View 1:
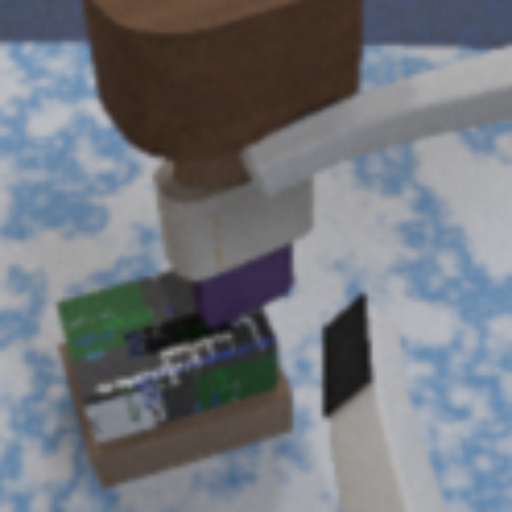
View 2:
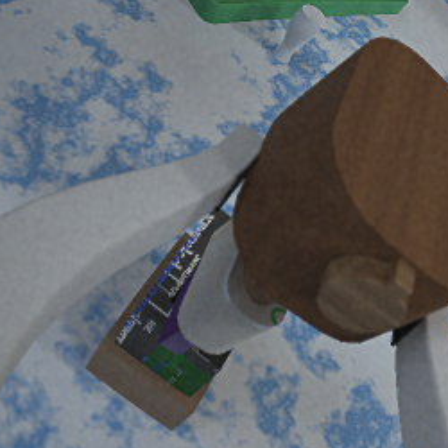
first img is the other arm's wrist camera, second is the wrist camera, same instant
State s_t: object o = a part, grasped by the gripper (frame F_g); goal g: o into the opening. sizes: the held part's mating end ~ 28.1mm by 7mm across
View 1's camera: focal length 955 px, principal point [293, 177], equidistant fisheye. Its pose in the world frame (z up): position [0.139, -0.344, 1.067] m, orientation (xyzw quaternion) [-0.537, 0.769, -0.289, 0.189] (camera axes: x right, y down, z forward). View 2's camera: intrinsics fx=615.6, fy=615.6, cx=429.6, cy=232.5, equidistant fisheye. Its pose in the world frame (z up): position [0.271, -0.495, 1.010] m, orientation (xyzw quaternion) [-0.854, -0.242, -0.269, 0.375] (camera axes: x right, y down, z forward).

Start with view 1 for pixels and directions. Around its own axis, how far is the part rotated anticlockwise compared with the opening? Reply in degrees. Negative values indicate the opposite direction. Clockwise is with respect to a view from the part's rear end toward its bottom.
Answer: 10

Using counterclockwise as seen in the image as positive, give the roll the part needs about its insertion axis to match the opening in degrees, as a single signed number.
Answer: -10

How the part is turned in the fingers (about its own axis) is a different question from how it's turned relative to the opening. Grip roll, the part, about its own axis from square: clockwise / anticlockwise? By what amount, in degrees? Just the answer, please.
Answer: 10° anticlockwise

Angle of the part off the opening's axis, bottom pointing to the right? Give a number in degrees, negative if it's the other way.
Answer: 1

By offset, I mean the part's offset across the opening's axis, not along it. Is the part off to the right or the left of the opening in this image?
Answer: The right

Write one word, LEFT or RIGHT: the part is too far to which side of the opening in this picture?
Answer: RIGHT

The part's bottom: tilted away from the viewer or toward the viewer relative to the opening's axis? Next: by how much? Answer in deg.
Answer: 9° toward

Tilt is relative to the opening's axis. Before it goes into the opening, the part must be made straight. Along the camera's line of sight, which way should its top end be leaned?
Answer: Toward the camera

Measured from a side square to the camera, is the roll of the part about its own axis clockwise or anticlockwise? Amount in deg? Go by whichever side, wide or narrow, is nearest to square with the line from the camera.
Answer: 25° anticlockwise

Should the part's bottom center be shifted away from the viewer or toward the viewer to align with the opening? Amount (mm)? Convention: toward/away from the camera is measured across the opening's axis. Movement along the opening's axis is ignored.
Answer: 5 mm toward

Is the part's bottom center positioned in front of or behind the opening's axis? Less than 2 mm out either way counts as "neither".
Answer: Behind
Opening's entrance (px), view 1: [178, 332]
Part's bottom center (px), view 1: [245, 305]
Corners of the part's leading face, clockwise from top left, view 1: [203, 314], [277, 282], [287, 295], [213, 328]
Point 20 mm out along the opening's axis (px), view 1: [172, 293]
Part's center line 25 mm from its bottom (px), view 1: [240, 242]
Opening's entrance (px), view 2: [202, 279]
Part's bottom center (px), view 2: [178, 316]
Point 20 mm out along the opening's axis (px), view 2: [225, 251]
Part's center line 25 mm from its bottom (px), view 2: [217, 290]
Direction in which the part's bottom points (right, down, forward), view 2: [-0.74, 0.39, 0.54]
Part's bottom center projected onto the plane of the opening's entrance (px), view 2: [174, 320]
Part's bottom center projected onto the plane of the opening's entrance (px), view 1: [245, 311]
